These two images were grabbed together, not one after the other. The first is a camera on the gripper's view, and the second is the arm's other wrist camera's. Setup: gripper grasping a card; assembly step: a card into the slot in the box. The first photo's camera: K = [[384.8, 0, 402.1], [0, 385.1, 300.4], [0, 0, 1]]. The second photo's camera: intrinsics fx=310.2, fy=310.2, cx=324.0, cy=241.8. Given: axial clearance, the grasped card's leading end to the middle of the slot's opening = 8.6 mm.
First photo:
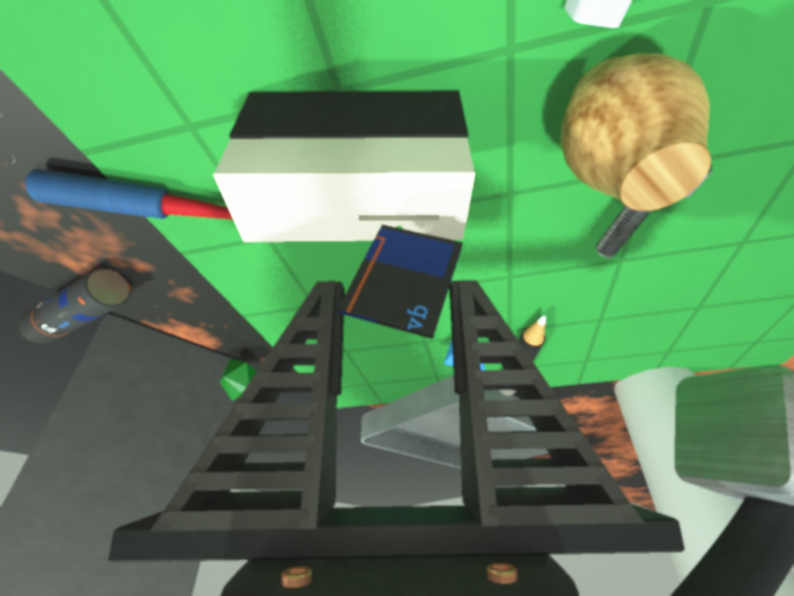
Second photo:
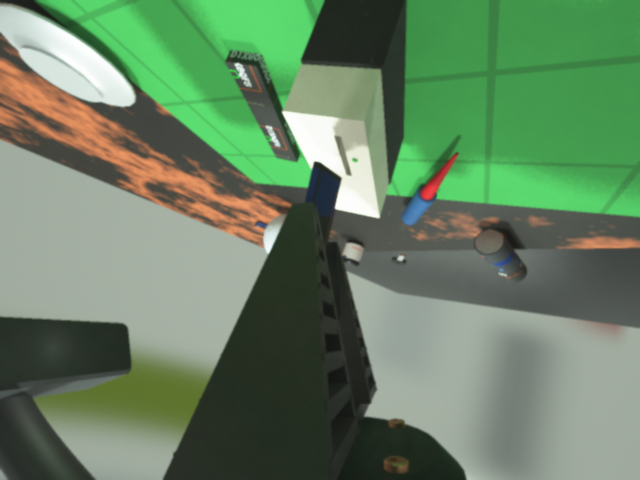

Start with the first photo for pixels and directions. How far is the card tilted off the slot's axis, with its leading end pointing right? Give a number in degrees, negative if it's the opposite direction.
+19
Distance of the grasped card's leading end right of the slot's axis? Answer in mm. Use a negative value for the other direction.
+6.5
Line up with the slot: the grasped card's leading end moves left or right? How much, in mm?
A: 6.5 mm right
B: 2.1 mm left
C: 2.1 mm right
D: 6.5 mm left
D
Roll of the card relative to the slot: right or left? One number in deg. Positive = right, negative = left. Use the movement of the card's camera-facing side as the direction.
0
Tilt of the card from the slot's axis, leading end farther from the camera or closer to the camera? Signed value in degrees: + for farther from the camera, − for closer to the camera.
+1
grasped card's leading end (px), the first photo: [421, 235]
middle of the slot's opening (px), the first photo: [398, 217]
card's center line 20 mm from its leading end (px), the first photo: [400, 286]
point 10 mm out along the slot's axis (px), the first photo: [399, 241]
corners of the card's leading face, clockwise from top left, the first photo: [382, 223], [463, 241], [462, 247], [382, 228]
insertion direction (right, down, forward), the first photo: [-0.01, -0.80, 0.60]
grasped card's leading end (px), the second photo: [329, 169]
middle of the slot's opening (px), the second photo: [343, 158]
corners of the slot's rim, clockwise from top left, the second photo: [333, 135], [341, 136], [352, 176], [346, 175]
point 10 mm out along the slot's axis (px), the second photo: [335, 184]
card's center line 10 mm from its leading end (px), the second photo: [322, 201]
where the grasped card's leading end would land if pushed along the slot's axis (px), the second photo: [337, 146]
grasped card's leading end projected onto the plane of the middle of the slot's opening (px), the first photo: [420, 215]
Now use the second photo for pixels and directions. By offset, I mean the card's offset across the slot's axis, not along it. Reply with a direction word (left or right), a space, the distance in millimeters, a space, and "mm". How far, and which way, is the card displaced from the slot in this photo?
left 3.2 mm
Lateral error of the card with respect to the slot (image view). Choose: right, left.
Left
